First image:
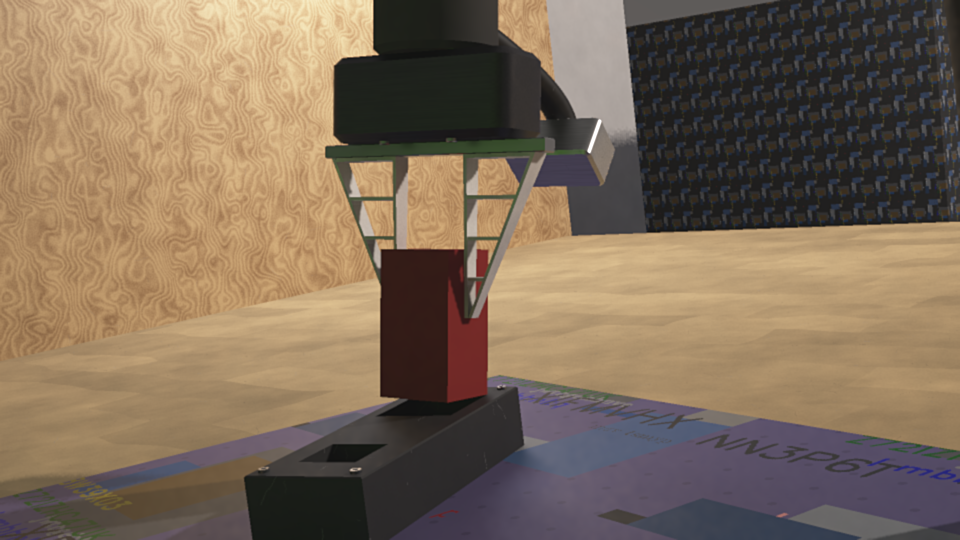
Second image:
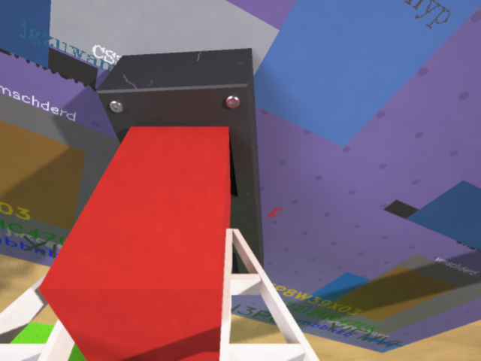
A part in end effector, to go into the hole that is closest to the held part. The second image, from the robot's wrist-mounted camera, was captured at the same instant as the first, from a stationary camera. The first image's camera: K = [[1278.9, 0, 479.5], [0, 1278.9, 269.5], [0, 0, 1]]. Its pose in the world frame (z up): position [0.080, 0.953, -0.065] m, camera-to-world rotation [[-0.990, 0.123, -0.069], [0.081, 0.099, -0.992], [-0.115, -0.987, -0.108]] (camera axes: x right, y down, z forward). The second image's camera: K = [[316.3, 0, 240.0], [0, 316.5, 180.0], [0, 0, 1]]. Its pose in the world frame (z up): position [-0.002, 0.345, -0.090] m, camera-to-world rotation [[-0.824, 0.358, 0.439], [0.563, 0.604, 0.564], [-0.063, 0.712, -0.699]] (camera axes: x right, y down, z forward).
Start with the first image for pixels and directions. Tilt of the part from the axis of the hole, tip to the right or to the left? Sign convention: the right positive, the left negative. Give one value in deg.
-7
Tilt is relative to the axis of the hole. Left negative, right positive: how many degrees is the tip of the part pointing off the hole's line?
-7°
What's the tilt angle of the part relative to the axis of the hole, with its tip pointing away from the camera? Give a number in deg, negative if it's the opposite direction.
-5
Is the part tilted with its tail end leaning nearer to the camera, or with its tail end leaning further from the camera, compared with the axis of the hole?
Further
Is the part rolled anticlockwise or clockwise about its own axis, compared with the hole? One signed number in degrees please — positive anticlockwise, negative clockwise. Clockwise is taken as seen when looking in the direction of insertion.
-5
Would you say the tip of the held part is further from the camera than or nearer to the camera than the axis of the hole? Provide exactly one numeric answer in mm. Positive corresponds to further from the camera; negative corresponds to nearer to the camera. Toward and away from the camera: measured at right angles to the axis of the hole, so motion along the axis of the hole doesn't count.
+4
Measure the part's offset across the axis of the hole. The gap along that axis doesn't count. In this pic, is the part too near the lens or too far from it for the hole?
Too far
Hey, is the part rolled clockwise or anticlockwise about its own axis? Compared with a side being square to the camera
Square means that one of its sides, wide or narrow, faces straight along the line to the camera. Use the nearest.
Clockwise
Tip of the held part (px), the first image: (434, 395)
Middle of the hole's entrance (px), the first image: (431, 405)
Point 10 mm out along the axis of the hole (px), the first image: (428, 383)
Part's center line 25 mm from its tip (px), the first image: (434, 338)
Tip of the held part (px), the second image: (185, 166)
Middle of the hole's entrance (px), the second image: (189, 167)
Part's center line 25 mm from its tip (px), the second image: (174, 211)
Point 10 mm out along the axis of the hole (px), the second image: (184, 185)
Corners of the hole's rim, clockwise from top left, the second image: (131, 132), (229, 129), (238, 197), (157, 198)
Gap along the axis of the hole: 4 mm
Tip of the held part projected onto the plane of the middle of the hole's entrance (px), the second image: (186, 160)
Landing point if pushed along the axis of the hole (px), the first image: (435, 403)
